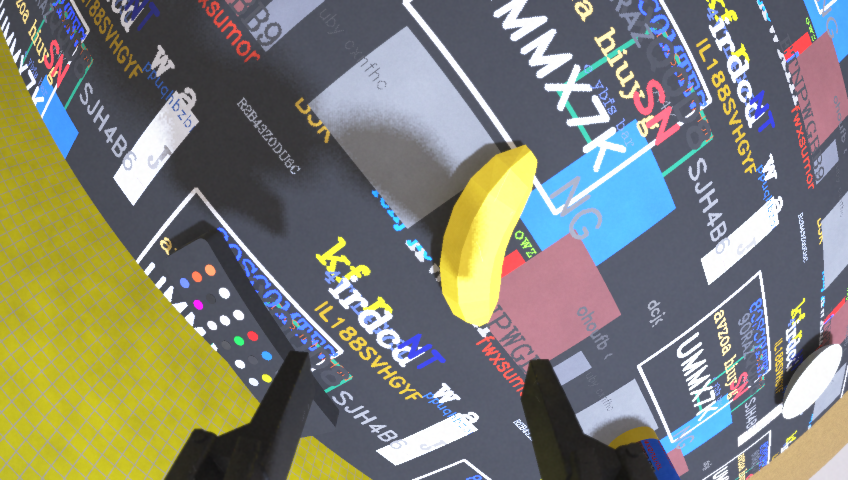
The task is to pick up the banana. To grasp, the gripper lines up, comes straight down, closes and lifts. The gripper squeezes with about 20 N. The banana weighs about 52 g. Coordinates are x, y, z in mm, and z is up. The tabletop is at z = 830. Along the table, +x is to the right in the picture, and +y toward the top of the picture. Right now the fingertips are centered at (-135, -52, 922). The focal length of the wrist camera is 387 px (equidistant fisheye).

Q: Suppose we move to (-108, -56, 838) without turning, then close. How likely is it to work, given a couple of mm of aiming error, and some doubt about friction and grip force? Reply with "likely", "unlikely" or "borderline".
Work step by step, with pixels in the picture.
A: Open fingertips: (401, 278) and (539, 281)
Their height above the table: 8 mm
Way in: clear.
The fingers overlap it by 21 mm from their tips.
Width at the pads: 33 mm
Once gripped, the pads press on it head-on.
Weight: about 52 g
Center of mass: (482, 243), 25 mm horizontally from the middle of where it's gripped
The pads can hold that.
Answer: likely
